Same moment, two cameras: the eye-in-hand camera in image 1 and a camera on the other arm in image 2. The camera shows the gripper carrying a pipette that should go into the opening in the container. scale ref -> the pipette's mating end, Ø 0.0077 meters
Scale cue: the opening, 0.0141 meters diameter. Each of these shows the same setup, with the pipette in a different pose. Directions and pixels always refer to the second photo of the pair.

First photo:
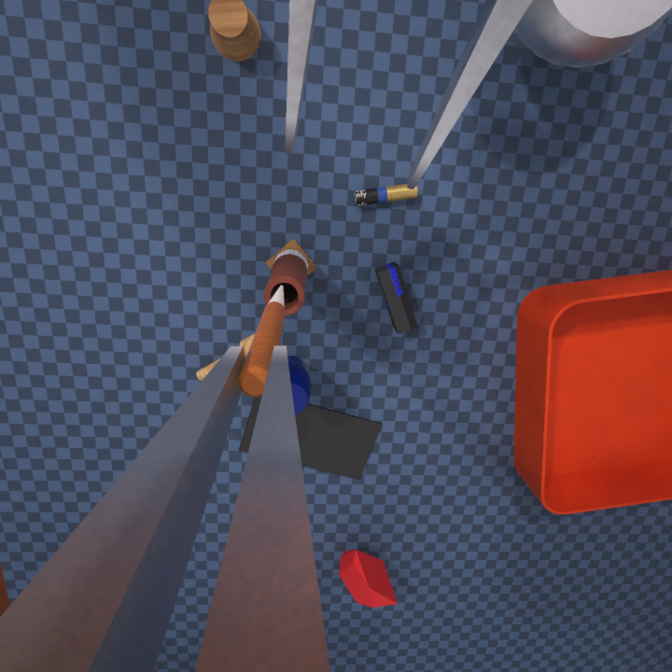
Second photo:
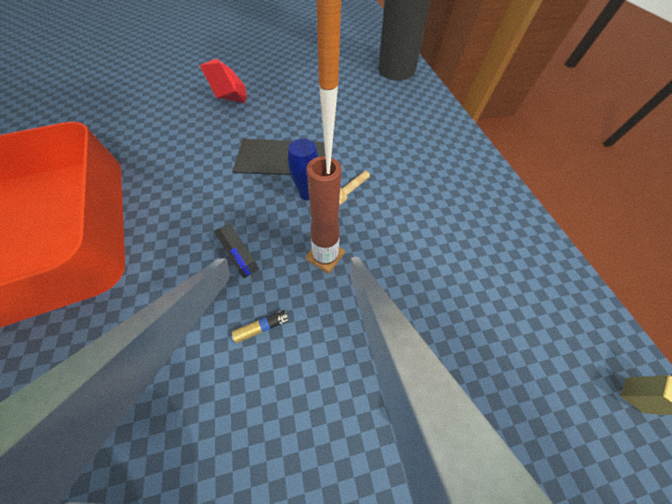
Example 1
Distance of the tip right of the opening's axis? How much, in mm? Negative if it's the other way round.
2.4
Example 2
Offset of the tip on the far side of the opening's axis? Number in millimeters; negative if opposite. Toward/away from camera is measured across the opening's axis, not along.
-4.4
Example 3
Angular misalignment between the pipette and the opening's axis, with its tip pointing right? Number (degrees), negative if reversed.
0
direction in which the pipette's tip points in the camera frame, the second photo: [-0.03, 0.49, 0.87]

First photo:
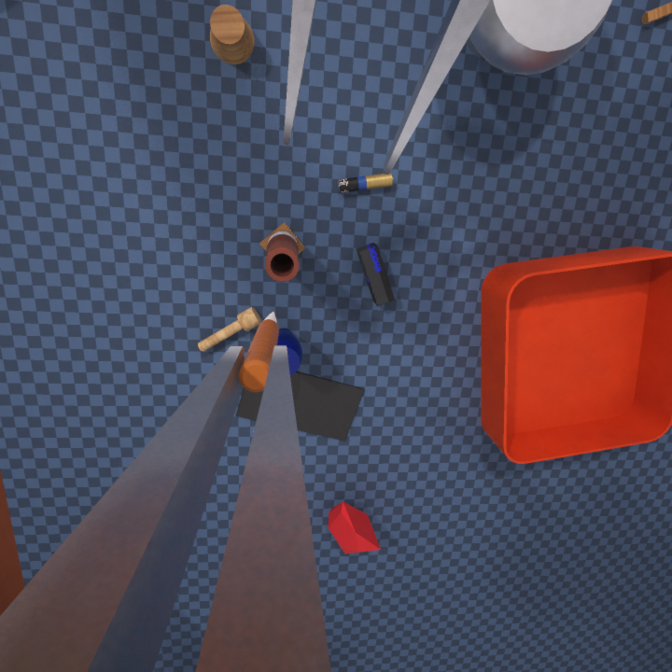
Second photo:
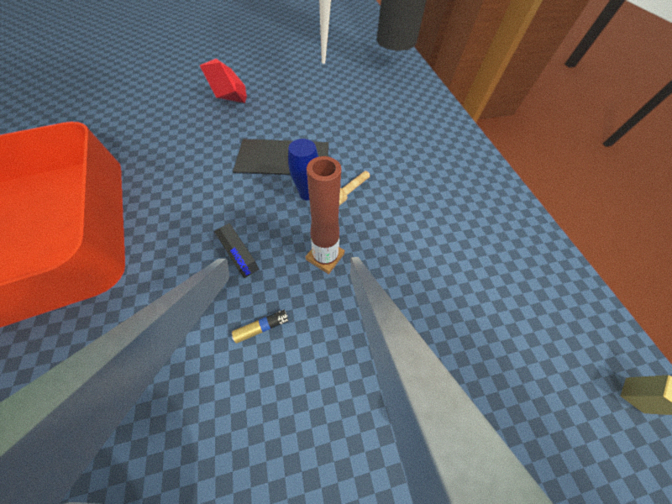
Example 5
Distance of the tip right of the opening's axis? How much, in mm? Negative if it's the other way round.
0.3
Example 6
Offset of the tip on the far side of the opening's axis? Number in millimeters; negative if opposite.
17.8
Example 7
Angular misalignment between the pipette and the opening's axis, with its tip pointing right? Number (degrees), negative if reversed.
-2
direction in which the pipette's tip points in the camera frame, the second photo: [-0.07, 0.38, 0.92]

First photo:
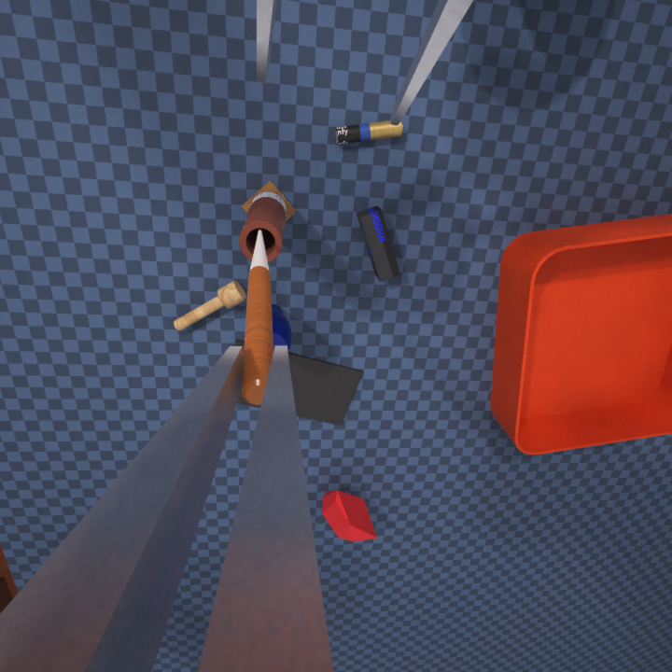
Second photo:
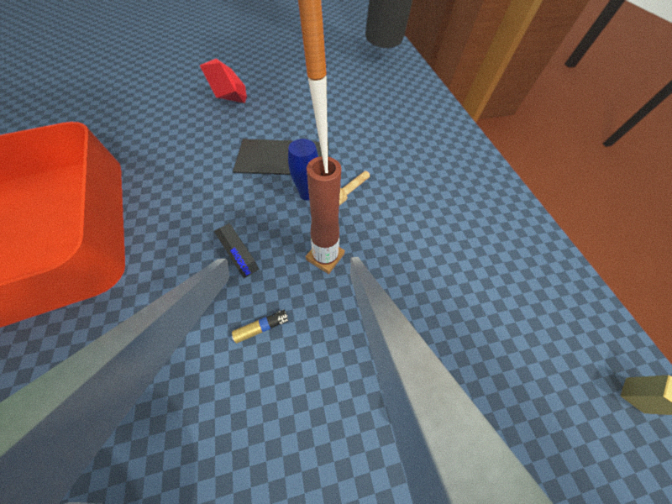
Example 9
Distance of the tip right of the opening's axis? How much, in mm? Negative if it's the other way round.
1.4
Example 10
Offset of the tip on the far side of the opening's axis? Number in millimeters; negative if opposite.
-5.4
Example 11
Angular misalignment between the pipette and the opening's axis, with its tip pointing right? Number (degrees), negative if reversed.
5
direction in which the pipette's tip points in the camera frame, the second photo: [0.05, 0.59, 0.80]

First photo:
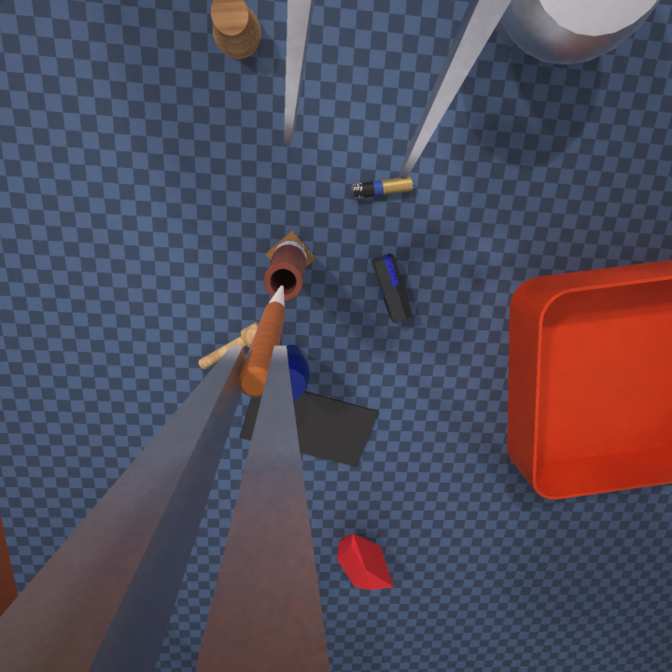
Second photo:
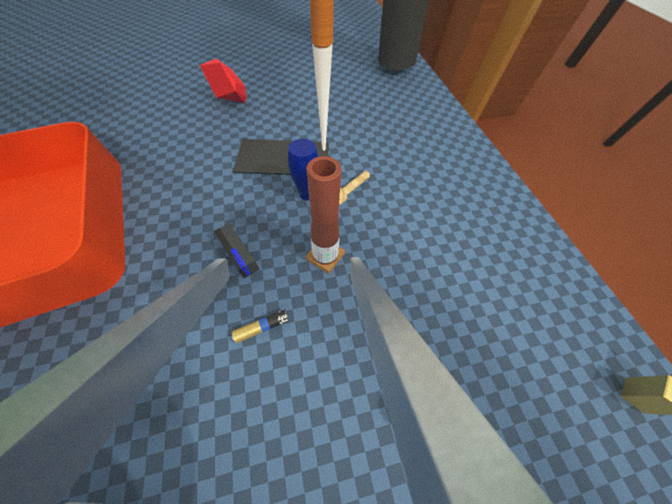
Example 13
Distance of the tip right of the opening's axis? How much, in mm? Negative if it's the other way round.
0.0
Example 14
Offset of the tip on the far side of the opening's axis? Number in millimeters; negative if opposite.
0.0
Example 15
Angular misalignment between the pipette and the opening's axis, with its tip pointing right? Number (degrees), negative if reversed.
0
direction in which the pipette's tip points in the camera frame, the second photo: [-0.03, 0.49, 0.87]

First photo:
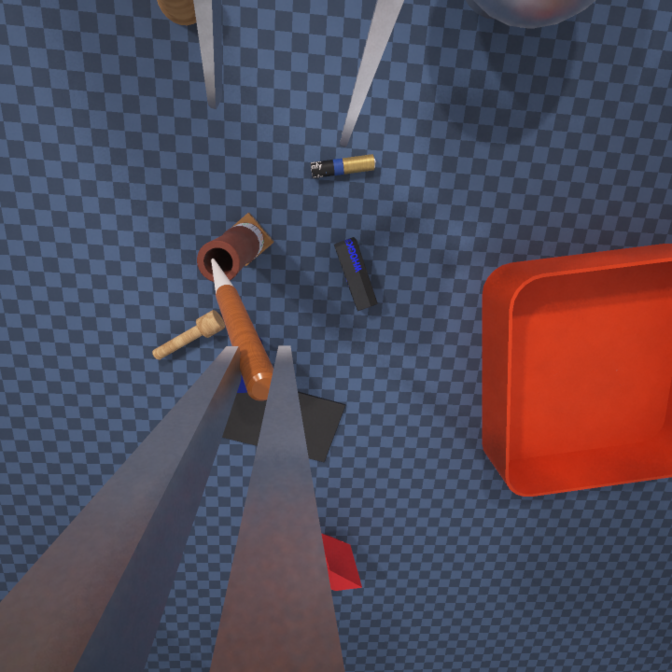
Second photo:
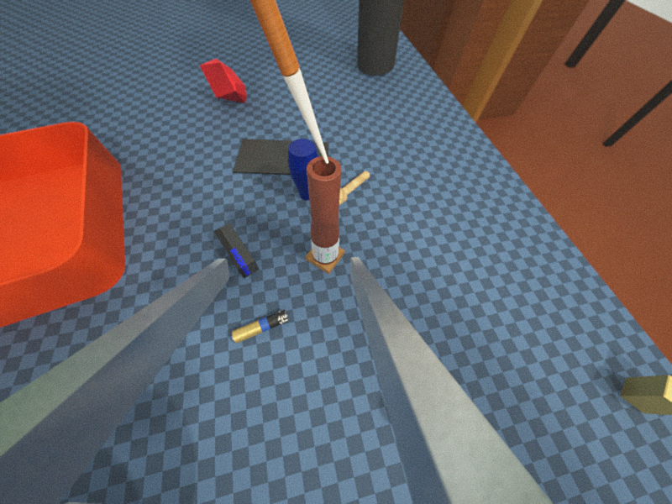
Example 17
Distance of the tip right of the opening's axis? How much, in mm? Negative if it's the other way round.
1.8
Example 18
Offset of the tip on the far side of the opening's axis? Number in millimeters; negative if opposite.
-1.3
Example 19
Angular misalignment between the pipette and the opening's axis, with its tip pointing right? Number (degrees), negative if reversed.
18
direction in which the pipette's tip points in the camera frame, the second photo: [0.29, 0.50, 0.82]

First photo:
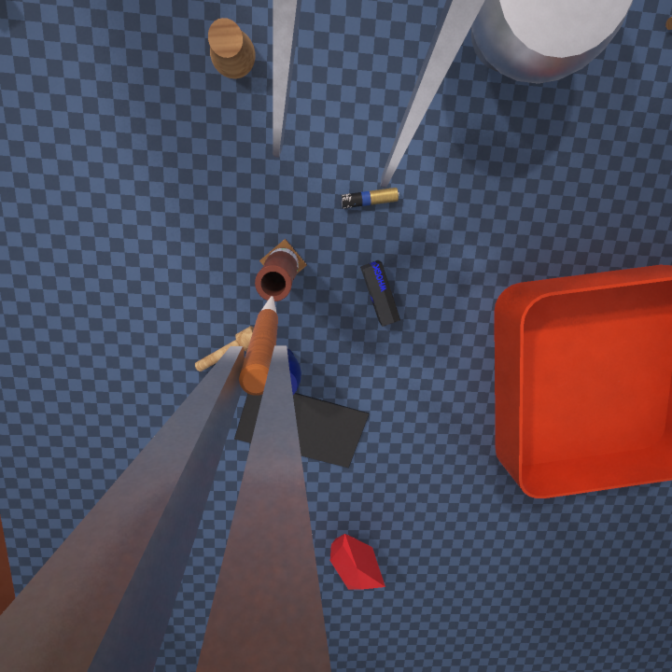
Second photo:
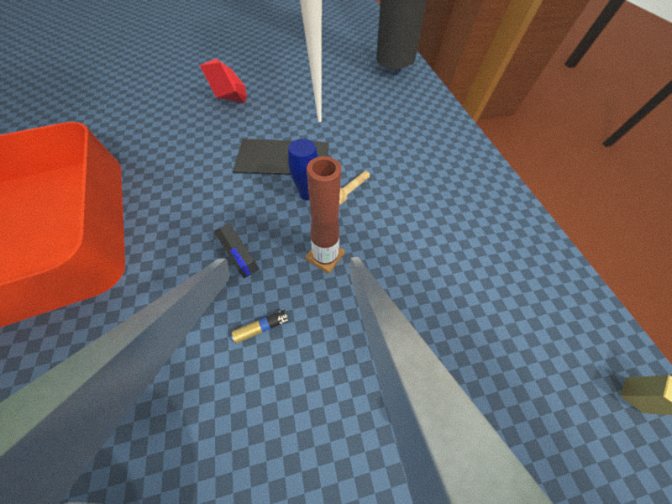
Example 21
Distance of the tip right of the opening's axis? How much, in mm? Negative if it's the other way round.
-1.9
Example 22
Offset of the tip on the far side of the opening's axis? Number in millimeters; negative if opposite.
2.1
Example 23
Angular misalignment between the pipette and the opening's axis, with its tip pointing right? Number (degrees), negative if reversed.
2
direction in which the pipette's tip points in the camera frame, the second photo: [0.01, 0.46, 0.89]
